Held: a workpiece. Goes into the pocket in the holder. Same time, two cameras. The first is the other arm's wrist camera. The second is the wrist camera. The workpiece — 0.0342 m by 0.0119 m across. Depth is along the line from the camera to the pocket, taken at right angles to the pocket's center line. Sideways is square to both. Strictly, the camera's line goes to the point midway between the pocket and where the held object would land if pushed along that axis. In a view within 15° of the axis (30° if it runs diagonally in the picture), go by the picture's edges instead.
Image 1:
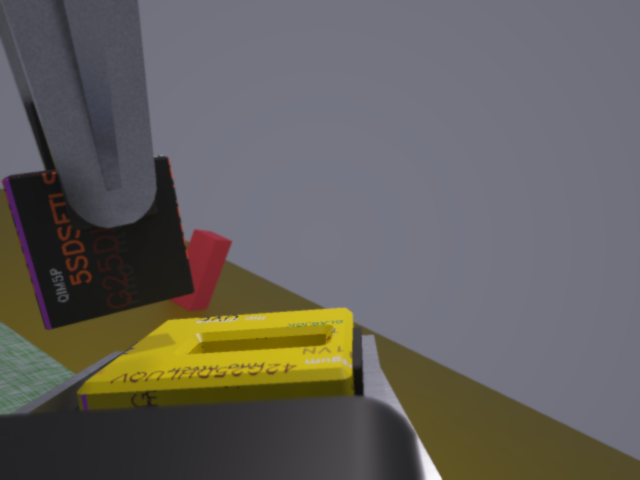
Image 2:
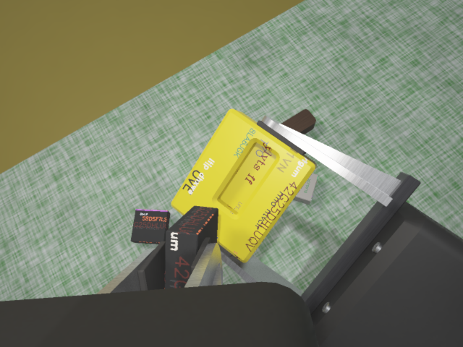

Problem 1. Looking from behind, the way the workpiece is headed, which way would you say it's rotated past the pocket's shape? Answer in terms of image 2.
Counterclockwise.
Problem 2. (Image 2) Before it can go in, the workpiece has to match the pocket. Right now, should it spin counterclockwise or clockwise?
clockwise
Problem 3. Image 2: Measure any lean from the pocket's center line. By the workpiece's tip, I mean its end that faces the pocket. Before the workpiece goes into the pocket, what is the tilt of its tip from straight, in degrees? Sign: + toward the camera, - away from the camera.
-4°
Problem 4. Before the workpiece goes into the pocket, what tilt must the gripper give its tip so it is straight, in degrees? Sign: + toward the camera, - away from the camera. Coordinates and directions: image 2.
+4°
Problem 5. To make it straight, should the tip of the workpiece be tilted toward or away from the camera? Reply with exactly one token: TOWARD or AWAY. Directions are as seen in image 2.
TOWARD
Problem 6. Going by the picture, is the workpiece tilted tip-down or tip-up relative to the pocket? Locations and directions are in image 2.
tip-up
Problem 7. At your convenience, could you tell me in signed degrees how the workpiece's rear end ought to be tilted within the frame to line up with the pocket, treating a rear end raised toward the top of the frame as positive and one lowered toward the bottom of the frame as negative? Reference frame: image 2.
+8°
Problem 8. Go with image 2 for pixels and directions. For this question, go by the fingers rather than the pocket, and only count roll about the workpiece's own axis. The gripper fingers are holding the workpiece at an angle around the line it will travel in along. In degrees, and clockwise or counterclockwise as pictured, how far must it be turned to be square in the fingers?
10 degrees, counterclockwise
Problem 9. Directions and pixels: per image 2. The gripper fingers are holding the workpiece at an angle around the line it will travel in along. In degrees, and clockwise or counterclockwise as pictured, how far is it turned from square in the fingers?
10 degrees, clockwise
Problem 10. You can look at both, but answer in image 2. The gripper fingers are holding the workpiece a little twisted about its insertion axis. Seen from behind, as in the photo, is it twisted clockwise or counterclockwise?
Clockwise
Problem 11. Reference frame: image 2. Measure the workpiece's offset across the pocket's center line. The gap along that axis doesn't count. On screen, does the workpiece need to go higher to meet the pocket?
Yes
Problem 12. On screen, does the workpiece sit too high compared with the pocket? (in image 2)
No
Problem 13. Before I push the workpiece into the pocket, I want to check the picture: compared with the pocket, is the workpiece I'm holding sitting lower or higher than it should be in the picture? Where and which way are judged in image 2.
lower
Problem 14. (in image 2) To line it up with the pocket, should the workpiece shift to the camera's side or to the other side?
the camera's side
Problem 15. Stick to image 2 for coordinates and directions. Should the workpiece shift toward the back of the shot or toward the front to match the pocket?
Toward the front
